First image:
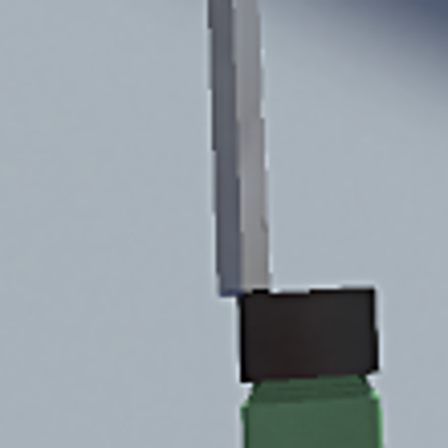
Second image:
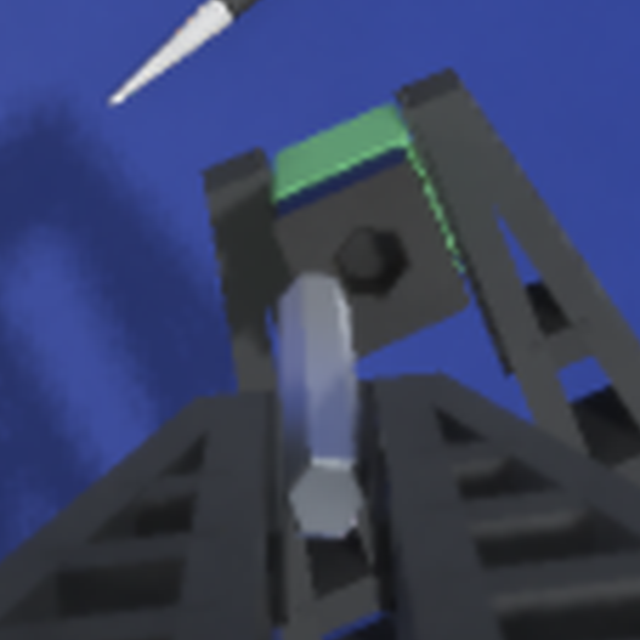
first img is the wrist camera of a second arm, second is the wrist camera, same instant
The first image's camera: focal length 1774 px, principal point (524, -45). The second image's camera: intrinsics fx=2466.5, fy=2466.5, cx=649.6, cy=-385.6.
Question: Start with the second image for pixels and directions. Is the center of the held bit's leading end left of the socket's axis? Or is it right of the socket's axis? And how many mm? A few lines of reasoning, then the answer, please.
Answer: Tip at (313, 303), socket at (372, 264)
Gap along the axis ≈ 0.1 mm
Pushed straight in, it lands at (313, 303)
Its miss has a component of 58.4 px left
Scale that way ≈ 12.57 px/mm
Offset = 58.4 / 12.57 = 4.6 mm
Answer: 4.6 mm left

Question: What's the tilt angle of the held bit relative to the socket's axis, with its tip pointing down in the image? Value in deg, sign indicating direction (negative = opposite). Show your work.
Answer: Tip at (313, 303)
30 mm back along its center line: (321, 416)
If it were straight, that would be at (321, 416)
The difference has a component of 0.0 px up in the image
At about 14.8 px/mm, that's 0.0 / 14.8 = 0.0 mm
Its rear end leans asin(0.0 / 30) = 0° that way
Answer: 0

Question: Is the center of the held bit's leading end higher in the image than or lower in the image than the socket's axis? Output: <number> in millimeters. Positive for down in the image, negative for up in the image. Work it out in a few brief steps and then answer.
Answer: Tip at (313, 303), socket at (372, 264)
Gap along the axis ≈ 0.1 mm
Pushed straight in, it lands at (313, 303)
Its miss has a component of 36.5 px down in the image
Scale that way ≈ 12.53 px/mm
Offset = 36.5 / 12.53 = 2.9 mm
Answer: 2.9
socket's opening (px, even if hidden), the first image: (304, 293)
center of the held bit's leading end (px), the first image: (244, 295)
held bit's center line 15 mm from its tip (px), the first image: (238, 130)
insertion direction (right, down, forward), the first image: [0.07, 0.97, -0.22]
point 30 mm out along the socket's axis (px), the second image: (389, 369)
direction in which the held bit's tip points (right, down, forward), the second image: [-0.15, 0.02, 0.99]
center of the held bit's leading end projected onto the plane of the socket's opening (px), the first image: (244, 297)

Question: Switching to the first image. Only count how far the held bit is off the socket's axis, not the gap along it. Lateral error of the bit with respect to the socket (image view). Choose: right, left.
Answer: Left

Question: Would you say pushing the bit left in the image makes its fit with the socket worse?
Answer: Yes

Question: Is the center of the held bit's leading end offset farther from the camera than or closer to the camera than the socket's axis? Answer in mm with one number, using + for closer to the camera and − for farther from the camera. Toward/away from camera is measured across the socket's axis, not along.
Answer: 0.9

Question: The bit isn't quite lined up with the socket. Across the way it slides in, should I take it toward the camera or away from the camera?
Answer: away
